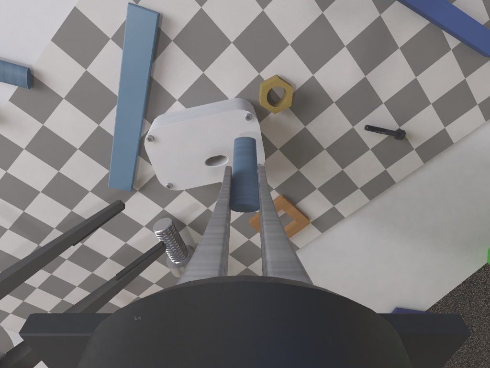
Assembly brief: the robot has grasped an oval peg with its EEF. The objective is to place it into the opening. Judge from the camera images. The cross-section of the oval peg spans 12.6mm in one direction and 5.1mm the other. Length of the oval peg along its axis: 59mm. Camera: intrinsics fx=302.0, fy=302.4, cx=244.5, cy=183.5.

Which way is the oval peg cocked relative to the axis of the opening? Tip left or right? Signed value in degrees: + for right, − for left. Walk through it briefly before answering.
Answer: Tip at [245, 140]
50 mm back along its center line: [245, 194]
If it were straight, that would be at [254, 187]
The difference has a component of 9.5 px left
At about 2.25 px/mm, that's 9.5 / 2.25 = 4.2 mm
Its rear end leans asin(4.2 / 50) = 5° that way, so its tip points right
Answer: 5
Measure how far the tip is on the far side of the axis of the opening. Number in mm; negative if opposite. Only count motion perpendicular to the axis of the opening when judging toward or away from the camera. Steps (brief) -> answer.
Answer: Tip at [245, 140], opening at [216, 161]
Gap along the axis ≈ 9.1 mm
Pushed straight in, it lands at [243, 134]
Its miss has a component of 24.4 px toward the camera
Scale that way ≈ 1.47 px/mm
Offset = 24.4 / 1.47 = 16.6 mm
Answer: -16.6
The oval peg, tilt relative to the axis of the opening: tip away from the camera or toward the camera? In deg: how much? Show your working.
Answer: If it were straight, the oval peg would be seen about 25° from end-on
It's seen about 29° from end-on
Its rear end leans 29 - 25 = 4° away from the camera, so its tip points toward the camera
Answer: 4° toward
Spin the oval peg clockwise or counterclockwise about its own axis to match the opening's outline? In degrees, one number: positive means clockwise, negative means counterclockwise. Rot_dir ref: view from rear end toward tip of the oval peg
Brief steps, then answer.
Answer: Across its tip, its midline runs from [234, 140] to [255, 140]
Matched to the opening, that would run from [234, 142] to [255, 138]
So it's rolled about 11° clockwise
Answer: -11
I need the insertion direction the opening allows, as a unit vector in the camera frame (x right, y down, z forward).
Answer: [-0.08, -0.53, 0.84]
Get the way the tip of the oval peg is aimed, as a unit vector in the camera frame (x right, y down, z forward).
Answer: [0.00, -0.60, 0.80]
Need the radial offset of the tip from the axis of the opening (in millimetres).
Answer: 24.7
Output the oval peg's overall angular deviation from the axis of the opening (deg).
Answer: 6
